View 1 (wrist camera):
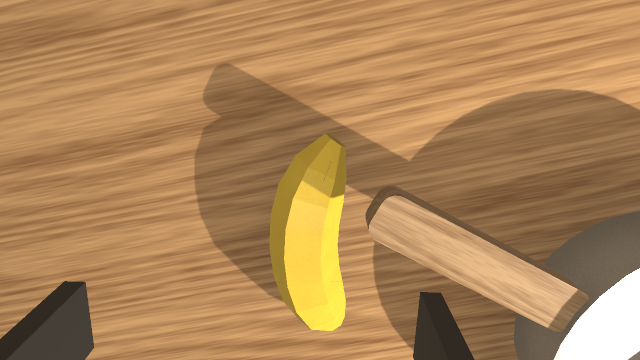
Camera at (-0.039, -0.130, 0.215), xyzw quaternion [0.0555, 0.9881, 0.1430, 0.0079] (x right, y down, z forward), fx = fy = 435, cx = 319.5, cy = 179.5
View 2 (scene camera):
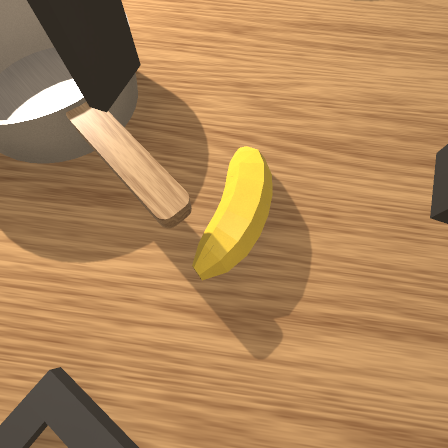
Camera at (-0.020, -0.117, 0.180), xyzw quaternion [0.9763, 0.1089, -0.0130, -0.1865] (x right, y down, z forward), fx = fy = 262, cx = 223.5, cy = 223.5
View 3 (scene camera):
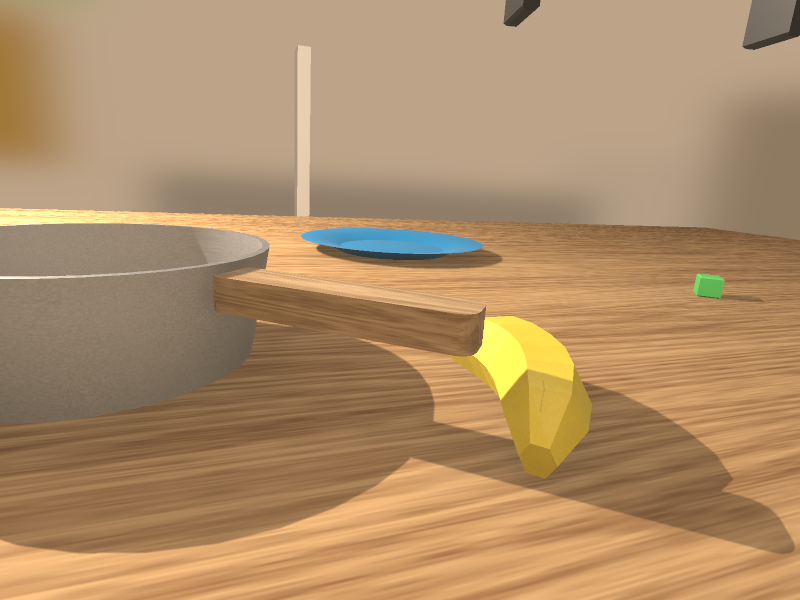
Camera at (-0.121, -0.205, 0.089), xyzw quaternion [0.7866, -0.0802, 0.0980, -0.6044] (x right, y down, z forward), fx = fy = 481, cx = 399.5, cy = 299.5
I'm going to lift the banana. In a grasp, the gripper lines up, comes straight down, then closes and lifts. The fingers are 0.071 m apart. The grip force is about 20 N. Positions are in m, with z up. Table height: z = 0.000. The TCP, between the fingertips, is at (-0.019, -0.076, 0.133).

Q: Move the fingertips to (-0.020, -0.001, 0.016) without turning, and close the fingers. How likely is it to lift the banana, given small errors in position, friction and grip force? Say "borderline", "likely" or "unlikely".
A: borderline
